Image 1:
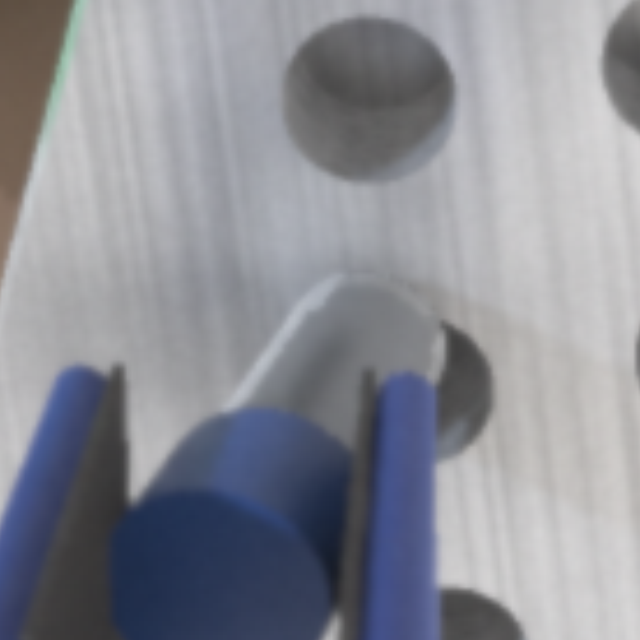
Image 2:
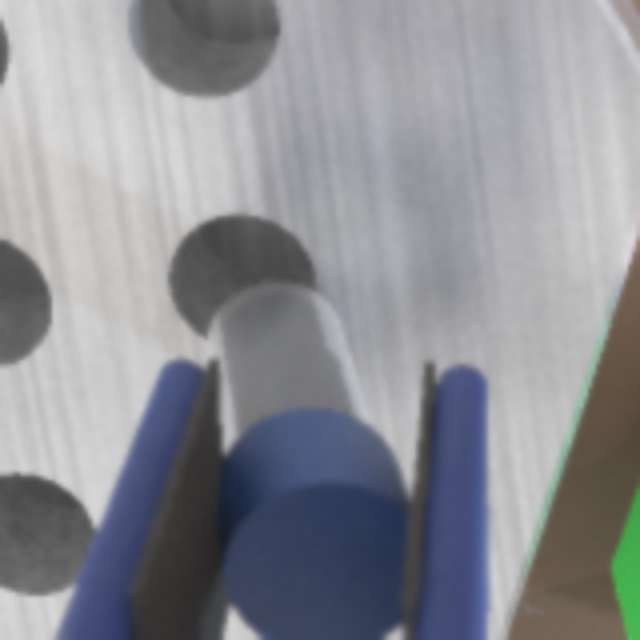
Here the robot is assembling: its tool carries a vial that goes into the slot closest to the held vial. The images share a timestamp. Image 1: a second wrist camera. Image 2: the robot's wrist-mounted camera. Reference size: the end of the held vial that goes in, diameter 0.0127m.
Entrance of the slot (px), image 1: (408, 392)
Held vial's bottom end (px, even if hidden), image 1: (370, 339)
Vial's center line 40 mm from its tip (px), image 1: (241, 549)
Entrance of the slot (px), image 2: (242, 283)
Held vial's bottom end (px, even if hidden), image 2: (274, 339)
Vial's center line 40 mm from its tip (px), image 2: (317, 530)
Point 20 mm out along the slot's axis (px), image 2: (215, 363)
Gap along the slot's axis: 1.2 mm
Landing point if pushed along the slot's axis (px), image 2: (276, 334)
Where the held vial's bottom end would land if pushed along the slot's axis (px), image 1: (370, 333)
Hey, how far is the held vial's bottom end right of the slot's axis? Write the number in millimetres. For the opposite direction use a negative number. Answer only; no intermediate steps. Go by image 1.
-3.4
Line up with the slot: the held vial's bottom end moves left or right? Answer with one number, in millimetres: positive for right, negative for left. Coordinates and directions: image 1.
3.4
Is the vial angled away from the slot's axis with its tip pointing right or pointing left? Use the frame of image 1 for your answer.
Right
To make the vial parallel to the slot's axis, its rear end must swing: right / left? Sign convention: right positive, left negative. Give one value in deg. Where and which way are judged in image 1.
10.4
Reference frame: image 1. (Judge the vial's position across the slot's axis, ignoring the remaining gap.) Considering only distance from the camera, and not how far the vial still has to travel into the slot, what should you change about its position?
Move it farther from the camera
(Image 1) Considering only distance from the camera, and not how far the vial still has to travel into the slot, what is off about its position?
It is too close to the camera
